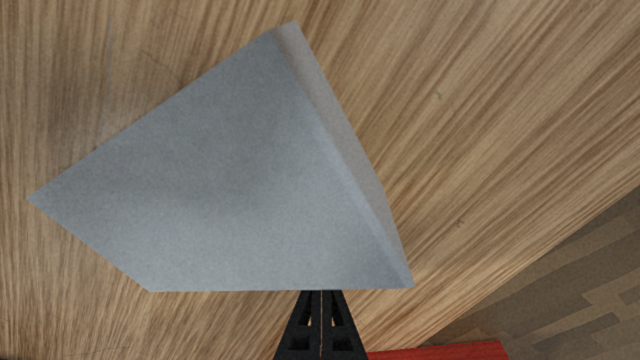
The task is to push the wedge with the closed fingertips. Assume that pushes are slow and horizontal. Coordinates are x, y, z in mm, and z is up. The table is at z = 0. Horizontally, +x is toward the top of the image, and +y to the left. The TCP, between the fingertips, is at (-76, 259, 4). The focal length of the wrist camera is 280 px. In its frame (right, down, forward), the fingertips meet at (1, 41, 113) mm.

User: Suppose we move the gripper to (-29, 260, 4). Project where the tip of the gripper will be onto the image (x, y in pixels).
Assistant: (317, 182)

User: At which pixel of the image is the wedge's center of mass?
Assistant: (228, 194)

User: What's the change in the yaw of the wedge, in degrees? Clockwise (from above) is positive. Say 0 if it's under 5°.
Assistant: -23
